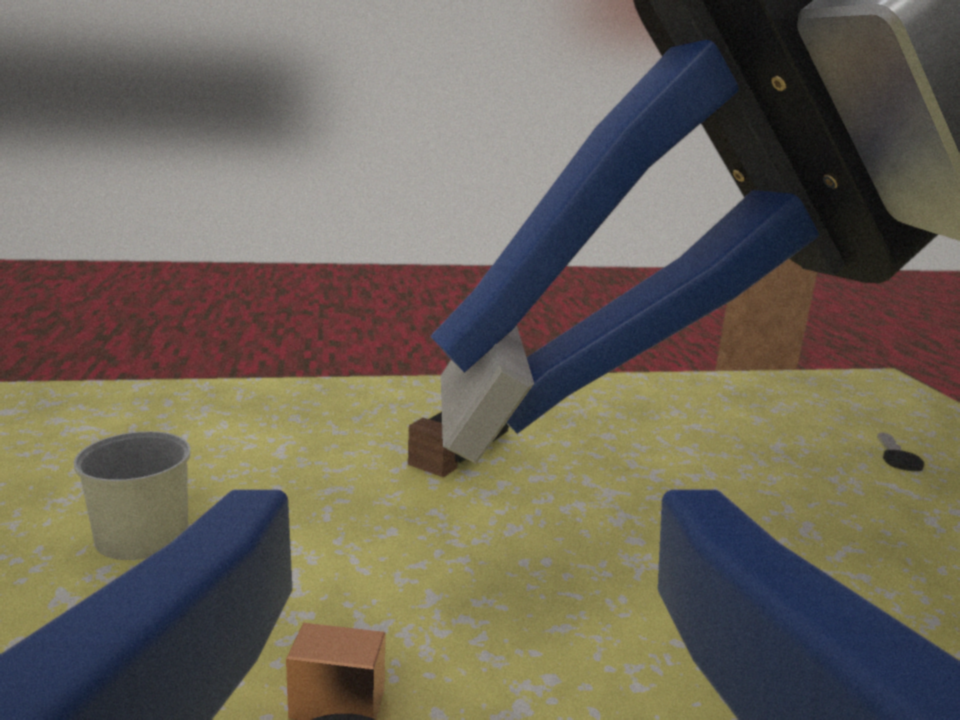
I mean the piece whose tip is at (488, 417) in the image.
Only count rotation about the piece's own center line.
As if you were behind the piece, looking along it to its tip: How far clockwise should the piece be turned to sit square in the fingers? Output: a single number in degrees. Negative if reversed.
-21
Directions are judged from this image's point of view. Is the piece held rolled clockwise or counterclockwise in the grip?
Counterclockwise
